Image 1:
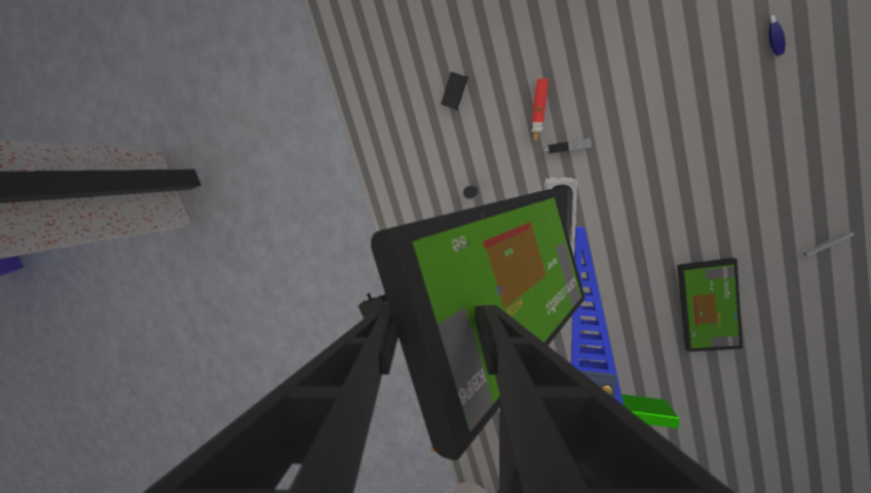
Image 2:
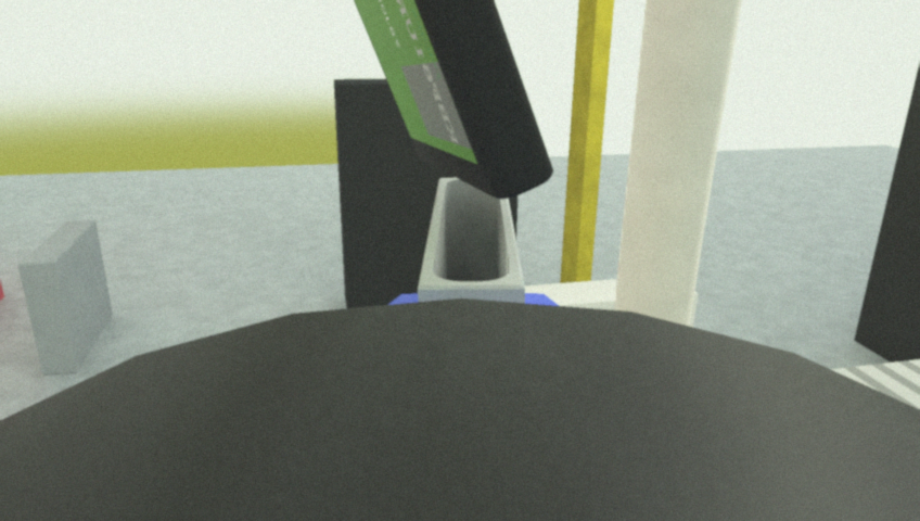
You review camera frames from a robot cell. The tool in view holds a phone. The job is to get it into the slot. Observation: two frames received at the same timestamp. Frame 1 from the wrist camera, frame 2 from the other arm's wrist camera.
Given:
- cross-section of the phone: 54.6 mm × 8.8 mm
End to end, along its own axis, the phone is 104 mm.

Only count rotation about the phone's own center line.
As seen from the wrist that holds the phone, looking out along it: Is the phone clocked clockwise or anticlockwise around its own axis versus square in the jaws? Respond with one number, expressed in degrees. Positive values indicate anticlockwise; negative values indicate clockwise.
21

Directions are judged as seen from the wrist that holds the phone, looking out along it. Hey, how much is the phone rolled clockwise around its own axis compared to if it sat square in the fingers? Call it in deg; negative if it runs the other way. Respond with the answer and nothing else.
-21
